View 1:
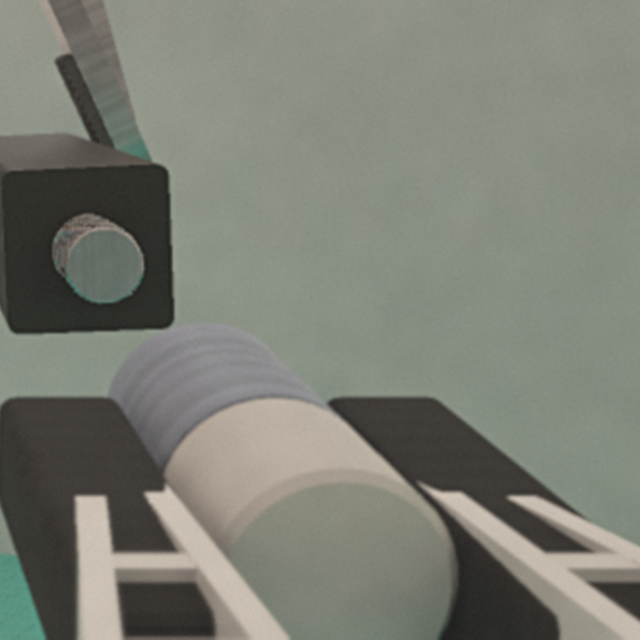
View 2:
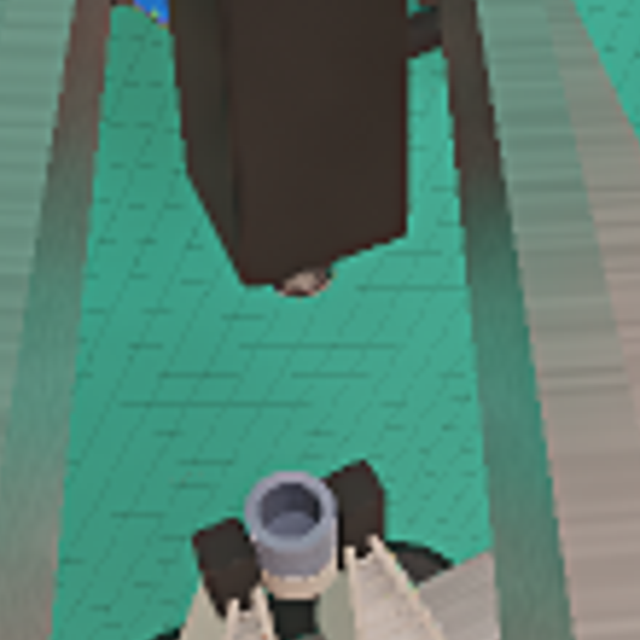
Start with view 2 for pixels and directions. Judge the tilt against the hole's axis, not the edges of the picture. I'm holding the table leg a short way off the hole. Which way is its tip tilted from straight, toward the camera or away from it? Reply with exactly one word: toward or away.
toward
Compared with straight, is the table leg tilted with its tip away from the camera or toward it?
It's tilted with its tip toward the camera.
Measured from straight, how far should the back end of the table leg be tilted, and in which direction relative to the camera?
8°, toward the camera
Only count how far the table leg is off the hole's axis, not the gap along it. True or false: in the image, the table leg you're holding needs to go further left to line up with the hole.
True
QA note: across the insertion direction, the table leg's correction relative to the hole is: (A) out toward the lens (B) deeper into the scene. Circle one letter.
A
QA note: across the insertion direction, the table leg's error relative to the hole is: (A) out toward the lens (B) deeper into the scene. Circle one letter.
B
